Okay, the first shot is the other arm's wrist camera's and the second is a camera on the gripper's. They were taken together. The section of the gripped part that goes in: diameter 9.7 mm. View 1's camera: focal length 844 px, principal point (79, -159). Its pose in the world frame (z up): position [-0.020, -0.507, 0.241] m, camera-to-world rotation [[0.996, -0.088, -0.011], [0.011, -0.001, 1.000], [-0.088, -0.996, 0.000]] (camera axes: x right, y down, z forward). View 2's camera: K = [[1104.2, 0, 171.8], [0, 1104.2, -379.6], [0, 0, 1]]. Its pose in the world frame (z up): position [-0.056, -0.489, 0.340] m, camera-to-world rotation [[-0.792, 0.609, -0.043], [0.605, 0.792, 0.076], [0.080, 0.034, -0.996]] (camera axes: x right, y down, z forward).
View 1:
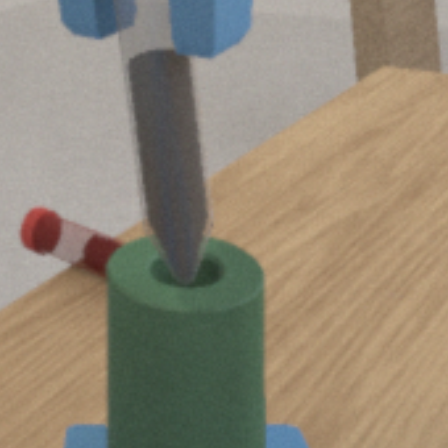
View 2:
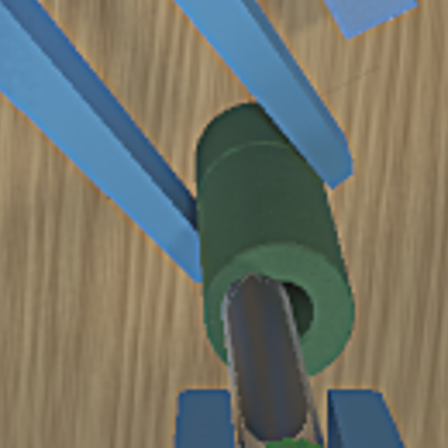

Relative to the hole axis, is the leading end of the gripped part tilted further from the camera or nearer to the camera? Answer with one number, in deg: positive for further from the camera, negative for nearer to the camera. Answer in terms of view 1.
+10
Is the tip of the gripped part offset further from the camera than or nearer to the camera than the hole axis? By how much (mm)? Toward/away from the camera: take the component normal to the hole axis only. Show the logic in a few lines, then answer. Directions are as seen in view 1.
View 1: leading end at (185, 279), hole at (185, 267)
View 2: leading end at (250, 280), hole at (279, 315)
Let g be the gap along the axis, d the offset away from view 1's camera, and s the offset to the right in view 1
s ≈ 0.0 mm
In view 1 it looks -1.5 mm out along the axis: 0.9 g + 0.44 d = -1.5
In view 2 it looks -5.0 mm out along the axis: 0.62 g + 0.73 d + 0.29 s = -5.0
Solving: g = 2.9 mm, d = -9.3 mm
=> Nearer, 9.3 mm
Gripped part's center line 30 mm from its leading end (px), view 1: (160, 74)
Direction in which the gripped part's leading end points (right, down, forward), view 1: [0.13, 0.98, 0.15]
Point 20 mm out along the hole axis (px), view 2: (296, 422)
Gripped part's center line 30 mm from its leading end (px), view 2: (272, 398)
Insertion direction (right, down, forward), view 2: [-0.02, -0.10, 1.00]
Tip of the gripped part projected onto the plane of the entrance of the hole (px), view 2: (249, 267)
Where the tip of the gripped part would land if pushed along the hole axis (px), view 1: (185, 300)
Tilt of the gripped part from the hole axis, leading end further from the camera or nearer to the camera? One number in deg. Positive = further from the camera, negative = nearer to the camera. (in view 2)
+12
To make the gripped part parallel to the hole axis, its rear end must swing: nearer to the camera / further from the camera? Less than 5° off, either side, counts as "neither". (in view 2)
Further
